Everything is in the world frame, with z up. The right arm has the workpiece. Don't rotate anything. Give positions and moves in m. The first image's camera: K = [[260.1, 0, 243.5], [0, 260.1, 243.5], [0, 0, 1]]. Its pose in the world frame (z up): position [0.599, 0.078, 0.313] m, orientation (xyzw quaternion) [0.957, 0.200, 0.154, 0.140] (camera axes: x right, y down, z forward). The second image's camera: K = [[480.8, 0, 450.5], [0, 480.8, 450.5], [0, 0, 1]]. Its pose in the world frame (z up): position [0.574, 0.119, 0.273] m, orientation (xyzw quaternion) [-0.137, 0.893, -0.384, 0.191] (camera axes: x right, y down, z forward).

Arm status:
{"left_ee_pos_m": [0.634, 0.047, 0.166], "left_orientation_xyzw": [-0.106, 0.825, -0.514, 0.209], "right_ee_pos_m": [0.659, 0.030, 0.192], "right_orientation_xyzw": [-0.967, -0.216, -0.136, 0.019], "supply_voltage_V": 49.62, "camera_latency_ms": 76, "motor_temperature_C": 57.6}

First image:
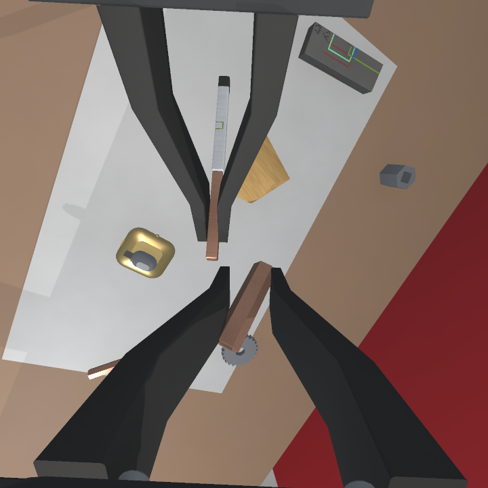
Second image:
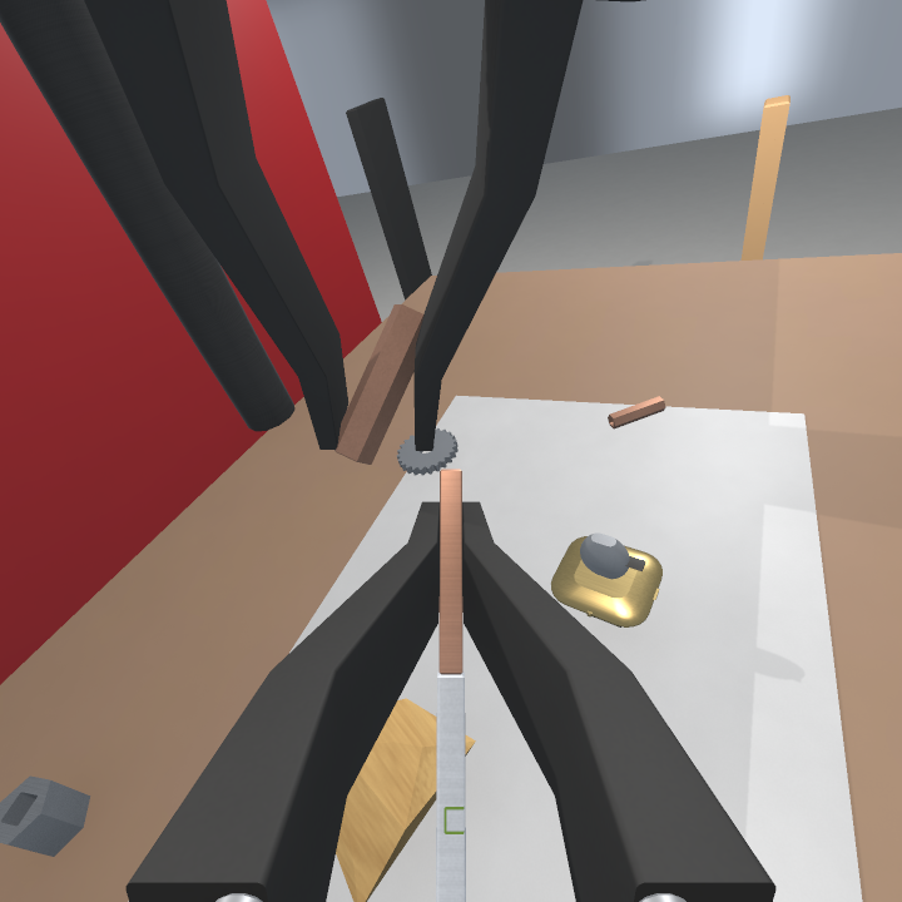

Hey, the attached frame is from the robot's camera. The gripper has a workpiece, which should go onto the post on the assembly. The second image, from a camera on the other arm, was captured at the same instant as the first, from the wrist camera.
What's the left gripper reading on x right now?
0.634
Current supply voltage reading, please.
49.62 V
